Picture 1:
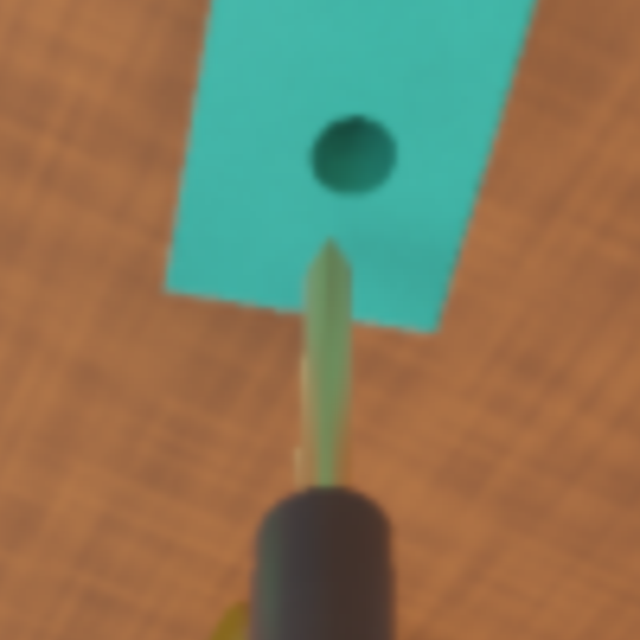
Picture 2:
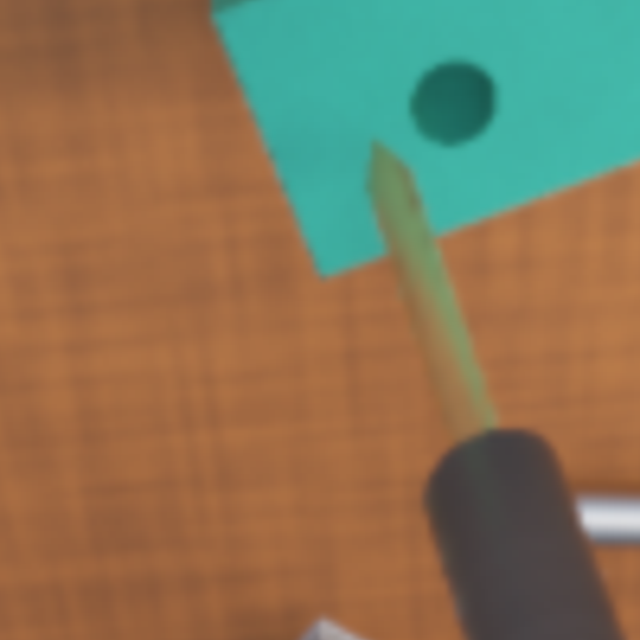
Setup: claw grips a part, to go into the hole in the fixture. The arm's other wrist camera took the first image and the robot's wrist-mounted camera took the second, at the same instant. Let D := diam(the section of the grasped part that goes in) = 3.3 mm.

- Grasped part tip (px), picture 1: [329, 240]
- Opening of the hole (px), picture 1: [353, 157]
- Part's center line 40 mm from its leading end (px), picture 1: [322, 581]
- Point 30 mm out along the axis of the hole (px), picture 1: [306, 447]
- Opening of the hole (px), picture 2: [453, 104]
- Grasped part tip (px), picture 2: [375, 142]
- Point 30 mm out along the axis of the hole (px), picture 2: [487, 377]
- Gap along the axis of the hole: 1.4 mm
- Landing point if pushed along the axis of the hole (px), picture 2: [375, 130]
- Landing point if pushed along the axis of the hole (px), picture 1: [331, 228]
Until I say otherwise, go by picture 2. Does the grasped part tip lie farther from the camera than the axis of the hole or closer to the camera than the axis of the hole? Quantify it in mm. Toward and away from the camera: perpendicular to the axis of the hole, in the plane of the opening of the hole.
Farther, 0.9 mm
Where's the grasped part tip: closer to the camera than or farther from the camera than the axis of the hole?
Farther
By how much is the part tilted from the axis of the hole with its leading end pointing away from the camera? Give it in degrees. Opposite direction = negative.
-2.0
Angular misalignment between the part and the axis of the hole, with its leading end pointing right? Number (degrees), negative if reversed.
-8.1
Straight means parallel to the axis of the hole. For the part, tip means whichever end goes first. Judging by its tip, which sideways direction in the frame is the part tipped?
Left
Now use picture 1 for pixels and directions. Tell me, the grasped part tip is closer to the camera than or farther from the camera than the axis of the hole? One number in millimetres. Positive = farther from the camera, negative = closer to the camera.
+5.6
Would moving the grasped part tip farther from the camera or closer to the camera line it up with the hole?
Closer
